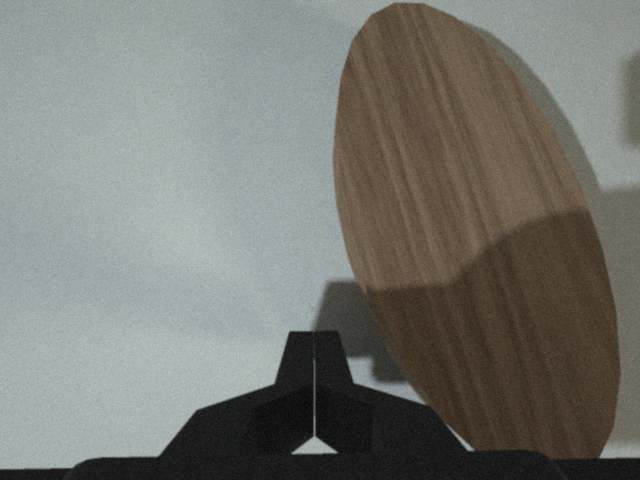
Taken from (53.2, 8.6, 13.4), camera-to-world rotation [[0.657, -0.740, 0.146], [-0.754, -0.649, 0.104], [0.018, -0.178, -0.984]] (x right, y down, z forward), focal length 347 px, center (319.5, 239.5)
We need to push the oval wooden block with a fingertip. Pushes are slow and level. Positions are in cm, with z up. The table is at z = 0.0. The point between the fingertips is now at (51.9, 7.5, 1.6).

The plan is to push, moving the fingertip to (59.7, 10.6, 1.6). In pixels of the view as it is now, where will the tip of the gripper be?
(391, 130)

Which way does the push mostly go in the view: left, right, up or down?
up

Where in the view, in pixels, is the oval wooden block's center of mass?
(453, 224)

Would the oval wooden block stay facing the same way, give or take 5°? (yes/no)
no

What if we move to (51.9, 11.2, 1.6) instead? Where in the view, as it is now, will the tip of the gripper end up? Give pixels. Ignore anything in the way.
(233, 280)

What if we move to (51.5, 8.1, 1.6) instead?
(291, 352)

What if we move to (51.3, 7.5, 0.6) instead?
(302, 363)
